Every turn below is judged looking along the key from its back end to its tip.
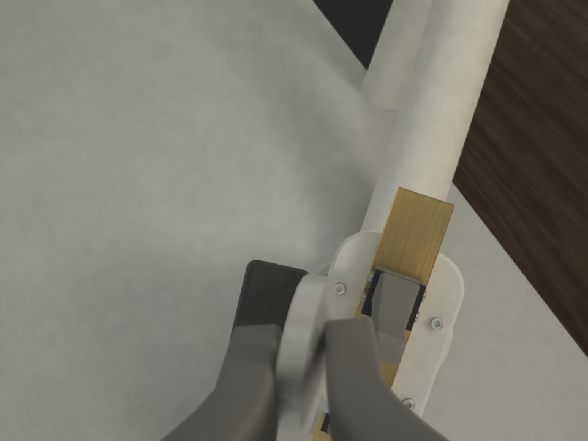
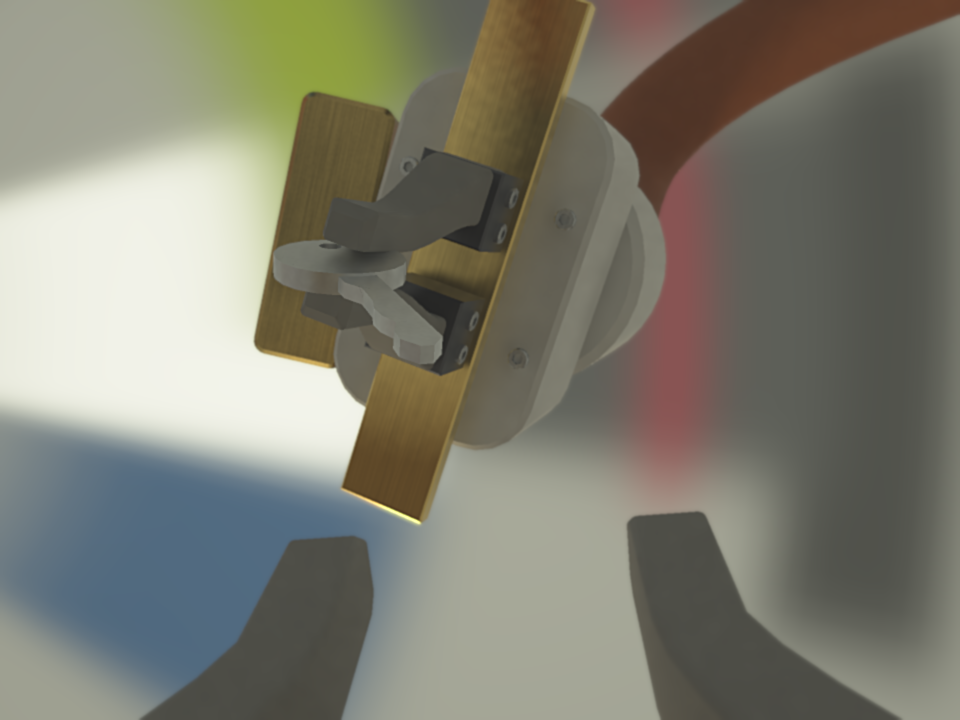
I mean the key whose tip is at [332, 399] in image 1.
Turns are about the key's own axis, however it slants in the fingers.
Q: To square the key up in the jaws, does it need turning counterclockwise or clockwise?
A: counterclockwise
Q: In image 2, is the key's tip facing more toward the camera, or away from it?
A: toward
